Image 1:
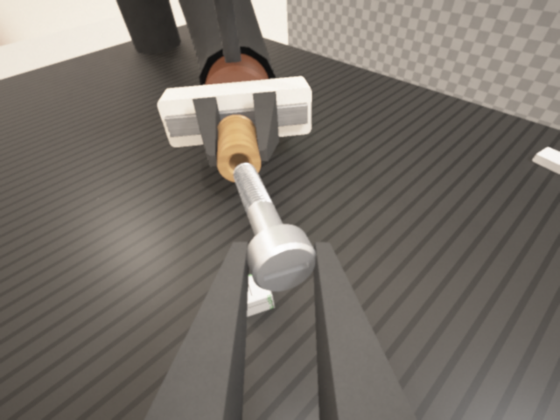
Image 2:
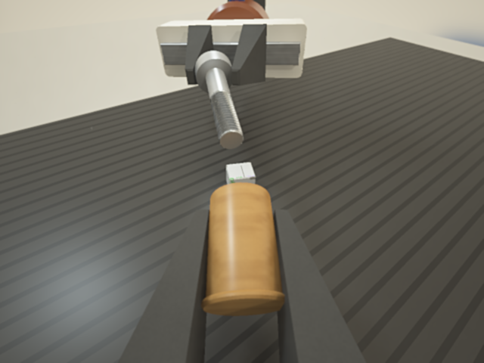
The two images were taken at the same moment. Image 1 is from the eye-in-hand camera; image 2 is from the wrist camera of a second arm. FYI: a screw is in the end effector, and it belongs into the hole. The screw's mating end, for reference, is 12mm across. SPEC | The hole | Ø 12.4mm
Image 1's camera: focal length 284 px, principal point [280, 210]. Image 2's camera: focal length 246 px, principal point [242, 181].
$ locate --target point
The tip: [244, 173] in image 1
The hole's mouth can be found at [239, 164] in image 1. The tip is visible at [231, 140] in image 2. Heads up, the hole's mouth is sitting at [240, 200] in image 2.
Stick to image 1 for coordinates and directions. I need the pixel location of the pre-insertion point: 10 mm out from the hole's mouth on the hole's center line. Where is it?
[240, 173]
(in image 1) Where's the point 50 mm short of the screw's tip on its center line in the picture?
[272, 239]
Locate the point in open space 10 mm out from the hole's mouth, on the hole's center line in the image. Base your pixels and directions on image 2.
[239, 182]
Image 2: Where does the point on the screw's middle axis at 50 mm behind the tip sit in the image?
[216, 82]
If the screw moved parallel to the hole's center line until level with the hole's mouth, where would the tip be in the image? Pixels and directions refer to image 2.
[232, 186]
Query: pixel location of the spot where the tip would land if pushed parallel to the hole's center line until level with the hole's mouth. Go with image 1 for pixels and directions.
[241, 148]
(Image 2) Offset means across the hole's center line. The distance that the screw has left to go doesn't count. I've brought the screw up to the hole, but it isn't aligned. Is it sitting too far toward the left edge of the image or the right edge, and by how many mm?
The left edge, 3.0 mm
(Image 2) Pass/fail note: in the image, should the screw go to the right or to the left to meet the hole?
To the right
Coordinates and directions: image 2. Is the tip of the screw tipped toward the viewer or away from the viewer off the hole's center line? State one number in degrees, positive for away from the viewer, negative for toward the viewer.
1
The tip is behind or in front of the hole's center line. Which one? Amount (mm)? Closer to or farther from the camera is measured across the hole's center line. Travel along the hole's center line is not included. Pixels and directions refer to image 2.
in front, 10.1 mm
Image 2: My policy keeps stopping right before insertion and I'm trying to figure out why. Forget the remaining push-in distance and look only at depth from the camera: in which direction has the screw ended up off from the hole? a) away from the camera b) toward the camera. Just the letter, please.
b
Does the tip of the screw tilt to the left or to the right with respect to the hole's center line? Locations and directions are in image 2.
right
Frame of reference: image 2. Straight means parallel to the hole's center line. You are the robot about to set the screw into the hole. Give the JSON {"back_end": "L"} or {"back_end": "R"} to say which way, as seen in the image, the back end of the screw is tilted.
{"back_end": "L"}
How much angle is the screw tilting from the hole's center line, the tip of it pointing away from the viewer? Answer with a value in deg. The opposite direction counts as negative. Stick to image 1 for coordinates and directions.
1
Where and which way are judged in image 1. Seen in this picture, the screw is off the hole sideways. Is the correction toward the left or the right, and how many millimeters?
Toward the left, 2.4 mm
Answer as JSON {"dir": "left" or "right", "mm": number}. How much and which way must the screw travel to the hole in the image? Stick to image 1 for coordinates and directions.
{"dir": "left", "mm": 2.4}
